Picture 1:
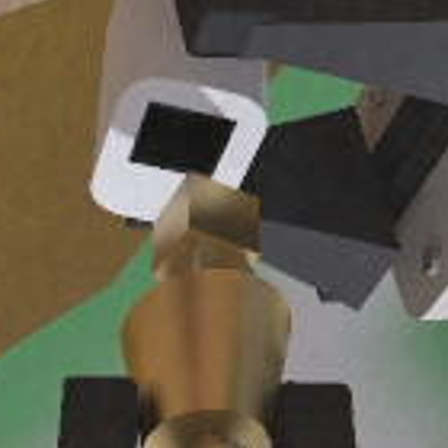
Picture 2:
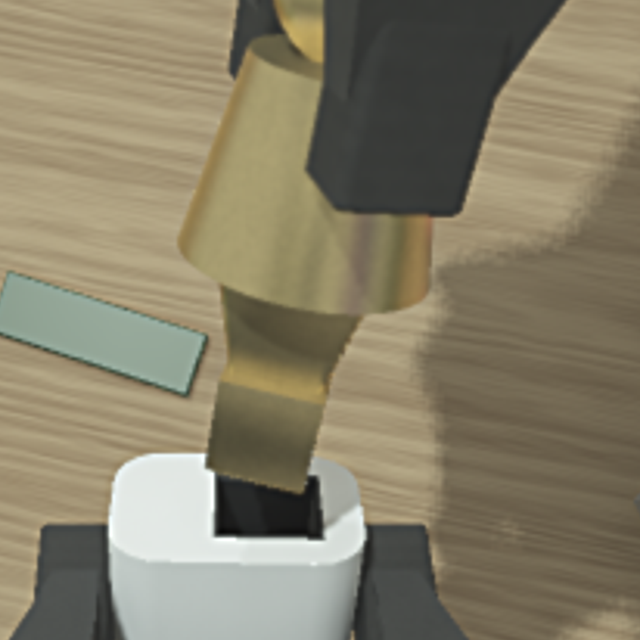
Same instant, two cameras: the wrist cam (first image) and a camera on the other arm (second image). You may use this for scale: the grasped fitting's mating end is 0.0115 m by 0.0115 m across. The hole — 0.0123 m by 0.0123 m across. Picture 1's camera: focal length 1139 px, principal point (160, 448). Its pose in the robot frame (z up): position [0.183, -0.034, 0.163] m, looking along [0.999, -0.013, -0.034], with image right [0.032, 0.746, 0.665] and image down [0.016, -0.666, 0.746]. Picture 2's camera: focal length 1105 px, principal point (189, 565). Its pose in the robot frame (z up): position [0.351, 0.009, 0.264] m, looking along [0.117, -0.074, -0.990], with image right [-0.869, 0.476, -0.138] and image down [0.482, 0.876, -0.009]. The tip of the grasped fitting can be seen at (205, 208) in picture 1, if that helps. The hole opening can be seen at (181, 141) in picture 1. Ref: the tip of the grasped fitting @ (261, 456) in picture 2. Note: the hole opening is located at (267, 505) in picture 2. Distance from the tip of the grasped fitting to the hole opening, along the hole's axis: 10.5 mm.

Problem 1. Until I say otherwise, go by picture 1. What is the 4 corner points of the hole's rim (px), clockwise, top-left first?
(152, 104), (232, 123), (207, 176), (132, 159)

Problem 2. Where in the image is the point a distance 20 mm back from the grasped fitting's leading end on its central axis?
(205, 309)

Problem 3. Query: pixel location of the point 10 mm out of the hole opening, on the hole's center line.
(178, 193)

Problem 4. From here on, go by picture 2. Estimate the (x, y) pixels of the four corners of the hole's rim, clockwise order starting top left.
(219, 475), (313, 477), (319, 536), (218, 534)

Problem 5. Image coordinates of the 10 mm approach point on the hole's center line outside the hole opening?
(272, 438)

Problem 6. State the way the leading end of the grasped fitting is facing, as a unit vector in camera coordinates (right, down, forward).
[-0.13, 0.76, 0.63]

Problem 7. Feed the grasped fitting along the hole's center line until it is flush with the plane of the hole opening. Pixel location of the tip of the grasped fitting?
(257, 527)

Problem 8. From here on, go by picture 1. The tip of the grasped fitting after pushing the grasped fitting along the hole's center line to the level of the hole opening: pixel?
(207, 154)

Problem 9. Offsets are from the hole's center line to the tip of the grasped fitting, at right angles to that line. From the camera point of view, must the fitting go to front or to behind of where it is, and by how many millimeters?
To front, 3 mm

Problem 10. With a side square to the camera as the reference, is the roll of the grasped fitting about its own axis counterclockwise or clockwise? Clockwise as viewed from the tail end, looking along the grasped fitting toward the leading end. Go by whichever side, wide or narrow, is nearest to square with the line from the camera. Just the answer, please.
Clockwise

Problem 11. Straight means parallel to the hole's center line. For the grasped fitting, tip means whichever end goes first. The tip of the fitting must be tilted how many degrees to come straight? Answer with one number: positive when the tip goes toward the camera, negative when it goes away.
+7°

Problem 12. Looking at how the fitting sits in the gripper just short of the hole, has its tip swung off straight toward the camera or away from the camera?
Its tip has swung 7° away from the camera.

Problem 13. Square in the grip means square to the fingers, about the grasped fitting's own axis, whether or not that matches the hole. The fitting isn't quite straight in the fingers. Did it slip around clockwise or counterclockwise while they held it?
It slipped around clockwise, 26 degrees.

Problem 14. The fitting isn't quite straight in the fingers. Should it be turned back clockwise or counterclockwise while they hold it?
It should be turned back counterclockwise, 26 degrees.

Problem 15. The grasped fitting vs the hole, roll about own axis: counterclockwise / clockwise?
Clockwise

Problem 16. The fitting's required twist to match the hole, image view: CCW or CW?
CCW

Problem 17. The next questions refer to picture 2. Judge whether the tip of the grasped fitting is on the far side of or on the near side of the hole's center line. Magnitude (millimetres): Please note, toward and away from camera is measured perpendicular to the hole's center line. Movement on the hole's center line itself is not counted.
5 mm to the near side

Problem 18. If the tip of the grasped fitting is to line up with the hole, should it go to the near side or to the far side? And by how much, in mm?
5 mm to the far side
